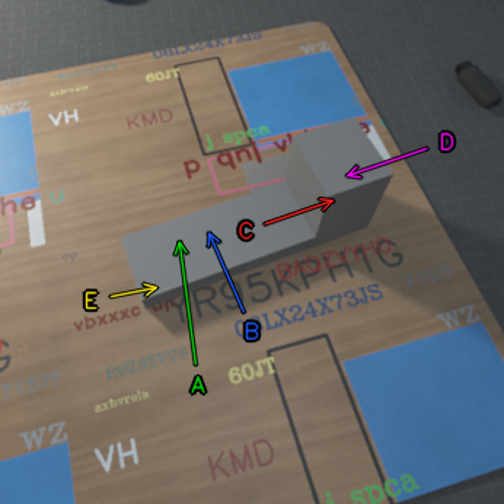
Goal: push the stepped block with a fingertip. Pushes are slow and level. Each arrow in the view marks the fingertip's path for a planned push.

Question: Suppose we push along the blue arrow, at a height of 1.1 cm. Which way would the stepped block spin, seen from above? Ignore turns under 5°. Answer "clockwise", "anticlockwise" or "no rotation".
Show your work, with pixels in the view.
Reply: The push goes from (243, 312) to (209, 233).
In the view, it goes mostly up.
The center of mass is at (286, 208). Projected to the push's height, it's at (284, 216).
The push's line passes left of the center of mass.
Pushing up, left of the center of mass, turns it clockwise.
Answer: clockwise
